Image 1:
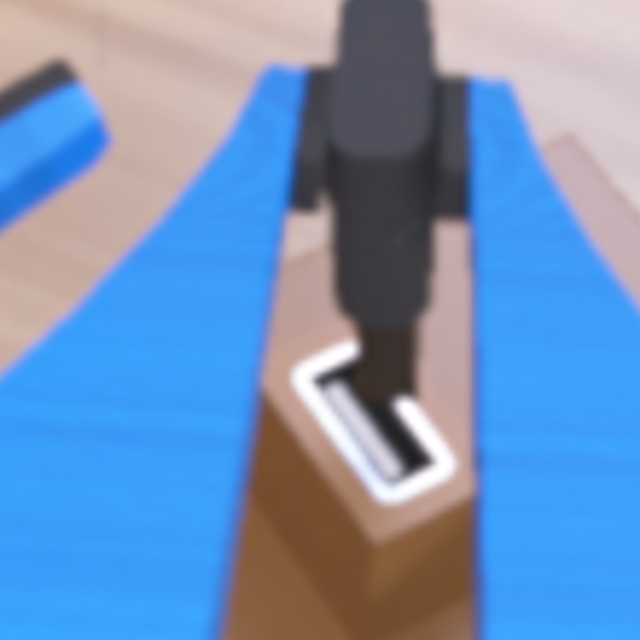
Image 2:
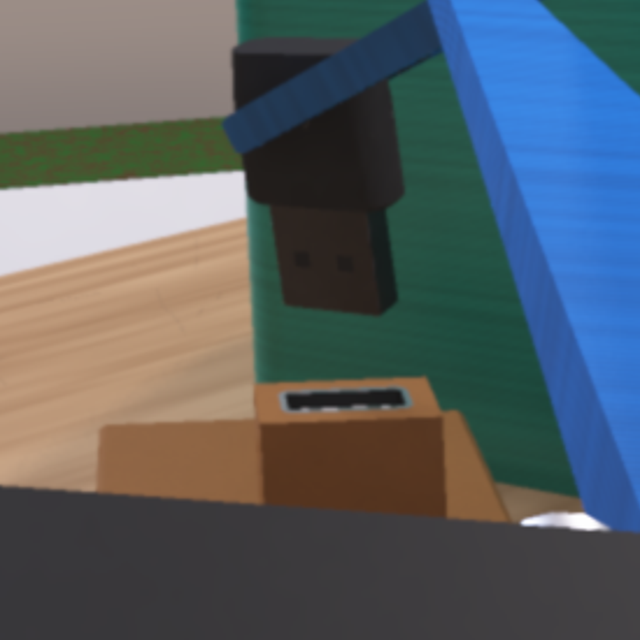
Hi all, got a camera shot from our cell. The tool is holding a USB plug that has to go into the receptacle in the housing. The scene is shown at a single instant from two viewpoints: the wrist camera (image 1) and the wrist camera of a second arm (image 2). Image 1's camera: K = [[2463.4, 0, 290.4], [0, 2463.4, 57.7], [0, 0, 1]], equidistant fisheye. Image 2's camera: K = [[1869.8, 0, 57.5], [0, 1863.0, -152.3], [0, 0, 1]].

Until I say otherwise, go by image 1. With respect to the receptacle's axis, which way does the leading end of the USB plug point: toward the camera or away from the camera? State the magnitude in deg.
toward, 3°

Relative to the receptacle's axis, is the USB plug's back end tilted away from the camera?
yes

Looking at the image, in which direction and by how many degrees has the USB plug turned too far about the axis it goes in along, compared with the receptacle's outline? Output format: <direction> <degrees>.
clockwise 35

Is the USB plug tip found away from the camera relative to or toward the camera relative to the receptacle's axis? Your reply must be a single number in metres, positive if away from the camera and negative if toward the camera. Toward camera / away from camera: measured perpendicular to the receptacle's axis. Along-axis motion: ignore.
0.0004

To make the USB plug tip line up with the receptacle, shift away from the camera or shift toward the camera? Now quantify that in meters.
toward, 0.0004 m

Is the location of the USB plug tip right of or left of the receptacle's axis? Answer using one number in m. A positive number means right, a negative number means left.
0.0006

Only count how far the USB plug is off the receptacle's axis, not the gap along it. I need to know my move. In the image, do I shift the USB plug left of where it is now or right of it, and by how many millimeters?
Left of it, 0.6 mm

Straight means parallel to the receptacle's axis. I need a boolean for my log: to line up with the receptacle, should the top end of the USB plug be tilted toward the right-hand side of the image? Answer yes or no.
yes

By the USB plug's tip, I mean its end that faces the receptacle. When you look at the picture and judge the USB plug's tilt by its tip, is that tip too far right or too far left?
The tip is too far right.
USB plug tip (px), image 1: (391, 340)
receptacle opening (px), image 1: (373, 420)
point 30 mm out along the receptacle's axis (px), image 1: (402, 177)
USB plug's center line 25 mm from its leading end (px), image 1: (383, 108)
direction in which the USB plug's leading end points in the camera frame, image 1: [0.05, 0.71, 0.70]
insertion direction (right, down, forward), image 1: [-0.04, 0.67, 0.74]
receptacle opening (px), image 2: (345, 399)
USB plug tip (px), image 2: (340, 304)
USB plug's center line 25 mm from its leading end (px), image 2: (308, 82)
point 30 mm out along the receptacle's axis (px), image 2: (332, 128)
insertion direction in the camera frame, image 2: [0.06, 1.00, 0.07]
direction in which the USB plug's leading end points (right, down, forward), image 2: [0.15, 0.98, 0.12]
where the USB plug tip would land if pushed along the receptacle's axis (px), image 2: (345, 397)
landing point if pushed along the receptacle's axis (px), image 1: (381, 418)

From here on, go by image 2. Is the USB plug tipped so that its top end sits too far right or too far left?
left

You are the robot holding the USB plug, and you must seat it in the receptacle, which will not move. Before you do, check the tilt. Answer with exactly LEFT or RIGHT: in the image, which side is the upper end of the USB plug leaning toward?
LEFT
